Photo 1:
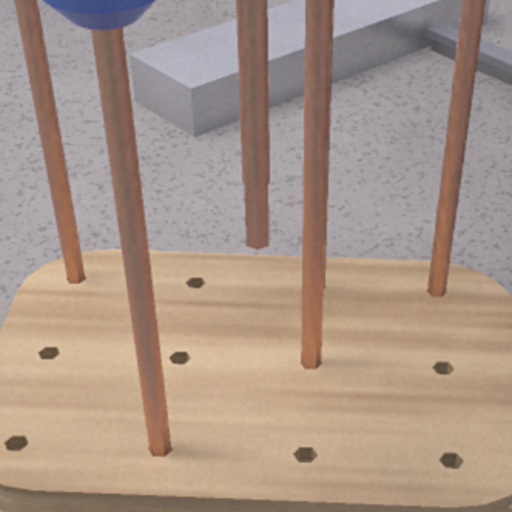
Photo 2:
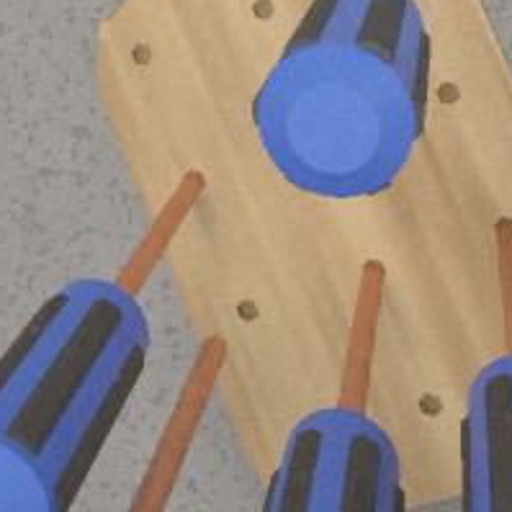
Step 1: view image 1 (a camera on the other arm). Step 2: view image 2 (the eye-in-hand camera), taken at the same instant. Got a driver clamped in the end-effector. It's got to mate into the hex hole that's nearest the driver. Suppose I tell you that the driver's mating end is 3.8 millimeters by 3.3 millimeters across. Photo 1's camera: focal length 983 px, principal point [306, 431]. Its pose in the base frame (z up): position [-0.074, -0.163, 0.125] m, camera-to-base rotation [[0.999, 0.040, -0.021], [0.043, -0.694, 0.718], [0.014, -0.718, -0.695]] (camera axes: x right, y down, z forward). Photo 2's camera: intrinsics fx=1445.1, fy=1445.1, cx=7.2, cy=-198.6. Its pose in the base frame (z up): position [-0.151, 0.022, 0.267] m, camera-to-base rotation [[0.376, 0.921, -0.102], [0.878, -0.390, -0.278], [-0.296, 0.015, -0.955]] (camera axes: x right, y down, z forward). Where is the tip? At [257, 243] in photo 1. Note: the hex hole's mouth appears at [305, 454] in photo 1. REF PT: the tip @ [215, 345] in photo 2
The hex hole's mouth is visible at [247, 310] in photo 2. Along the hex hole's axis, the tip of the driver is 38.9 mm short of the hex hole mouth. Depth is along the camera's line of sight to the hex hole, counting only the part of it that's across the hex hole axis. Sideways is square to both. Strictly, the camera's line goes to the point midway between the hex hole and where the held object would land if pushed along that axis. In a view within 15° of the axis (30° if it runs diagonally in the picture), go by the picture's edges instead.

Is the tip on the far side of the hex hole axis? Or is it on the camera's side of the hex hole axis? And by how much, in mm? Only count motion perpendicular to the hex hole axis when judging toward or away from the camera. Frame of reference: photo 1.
4.2 mm to the far side
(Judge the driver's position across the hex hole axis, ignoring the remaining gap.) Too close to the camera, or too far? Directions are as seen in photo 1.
Too far.
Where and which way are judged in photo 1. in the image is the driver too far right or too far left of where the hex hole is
too far left
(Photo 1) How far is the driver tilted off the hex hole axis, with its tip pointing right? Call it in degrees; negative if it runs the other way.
0
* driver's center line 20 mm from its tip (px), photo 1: [254, 111]
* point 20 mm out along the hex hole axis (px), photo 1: [307, 363]
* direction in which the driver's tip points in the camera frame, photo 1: [-0.01, 0.72, 0.70]
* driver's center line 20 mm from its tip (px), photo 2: [193, 398]
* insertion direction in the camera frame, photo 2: [0.30, -0.01, 0.96]
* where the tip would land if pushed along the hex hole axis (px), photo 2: [250, 264]
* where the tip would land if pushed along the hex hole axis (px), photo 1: [262, 437]
